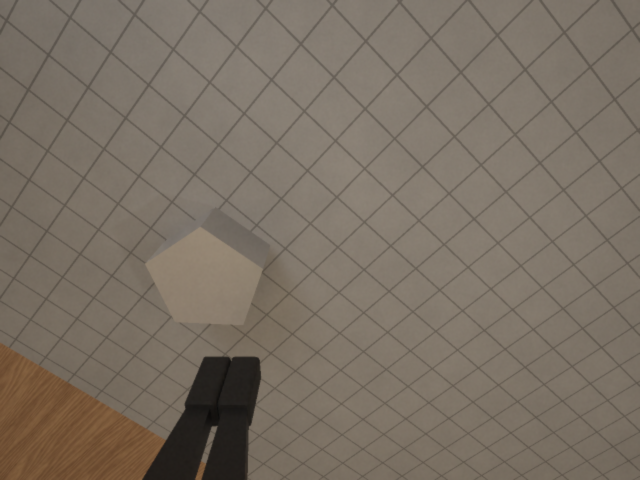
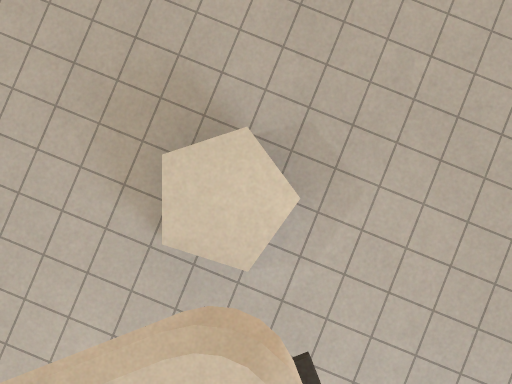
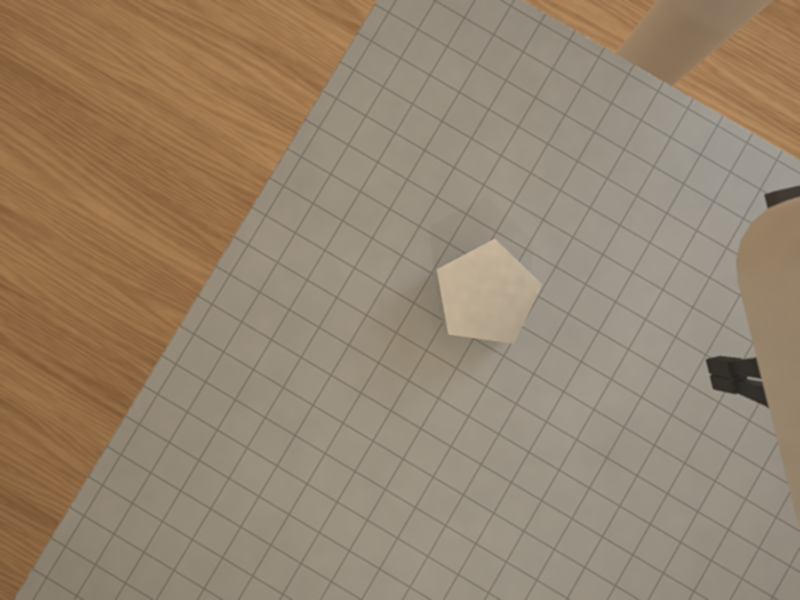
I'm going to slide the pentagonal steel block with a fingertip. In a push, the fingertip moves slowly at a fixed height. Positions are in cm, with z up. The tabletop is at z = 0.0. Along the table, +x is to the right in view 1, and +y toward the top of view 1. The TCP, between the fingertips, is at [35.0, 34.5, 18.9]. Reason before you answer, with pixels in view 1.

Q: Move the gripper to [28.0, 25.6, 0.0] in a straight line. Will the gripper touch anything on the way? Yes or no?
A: Path of the gripper's tip: [232, 367] to [205, 285]
Height above the table: 18.9 cm to 0.0 cm
After 17.8 cm, a finger hits the pentagonal steel block at [204, 287].
Answer: Yes
